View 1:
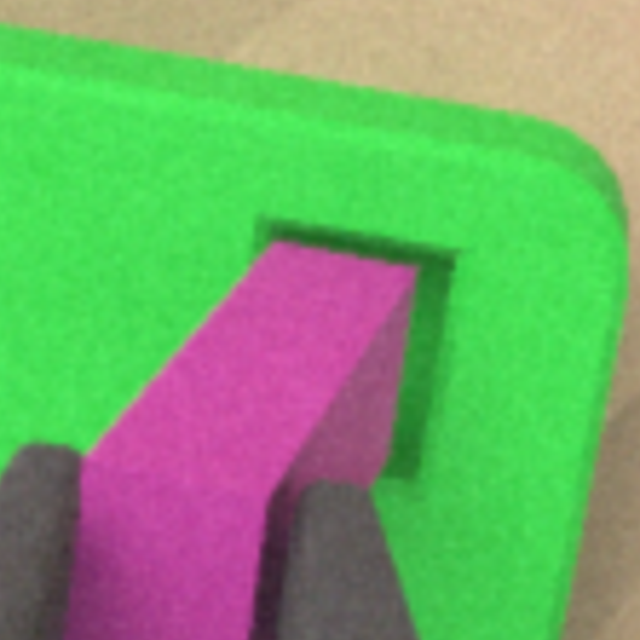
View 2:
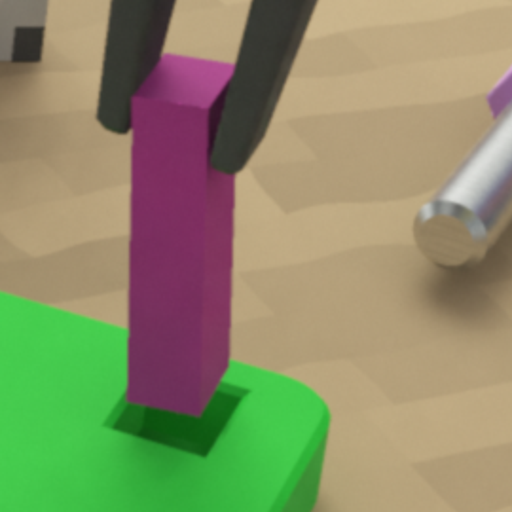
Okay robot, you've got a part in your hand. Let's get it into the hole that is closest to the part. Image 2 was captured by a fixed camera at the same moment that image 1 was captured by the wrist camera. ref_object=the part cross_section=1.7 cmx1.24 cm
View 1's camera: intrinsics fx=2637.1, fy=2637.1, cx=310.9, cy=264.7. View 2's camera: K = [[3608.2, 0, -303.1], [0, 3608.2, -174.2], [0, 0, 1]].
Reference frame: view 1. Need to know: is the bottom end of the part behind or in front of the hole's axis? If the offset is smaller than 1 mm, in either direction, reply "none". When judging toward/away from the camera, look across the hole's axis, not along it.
in front
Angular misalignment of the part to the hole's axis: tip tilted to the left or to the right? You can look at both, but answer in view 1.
right
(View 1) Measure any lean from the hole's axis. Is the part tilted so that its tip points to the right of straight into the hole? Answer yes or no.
yes
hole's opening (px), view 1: (342, 359)
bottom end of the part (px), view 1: (331, 349)
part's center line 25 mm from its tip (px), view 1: (264, 445)
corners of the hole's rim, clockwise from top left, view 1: (268, 228), (455, 262), (415, 487), (233, 454)
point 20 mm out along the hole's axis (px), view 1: (318, 438)
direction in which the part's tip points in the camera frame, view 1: [0.21, -0.26, 0.94]
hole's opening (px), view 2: (177, 408)
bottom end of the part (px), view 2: (178, 384)
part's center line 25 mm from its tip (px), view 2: (181, 249)
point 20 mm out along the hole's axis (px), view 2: (193, 303)
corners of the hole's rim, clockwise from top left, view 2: (151, 364), (243, 391), (205, 453), (110, 424)
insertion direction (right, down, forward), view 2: [-0.07, 0.91, 0.41]
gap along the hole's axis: 3.3 mm
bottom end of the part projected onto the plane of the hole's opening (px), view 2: (175, 401)
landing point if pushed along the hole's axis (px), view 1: (335, 338)
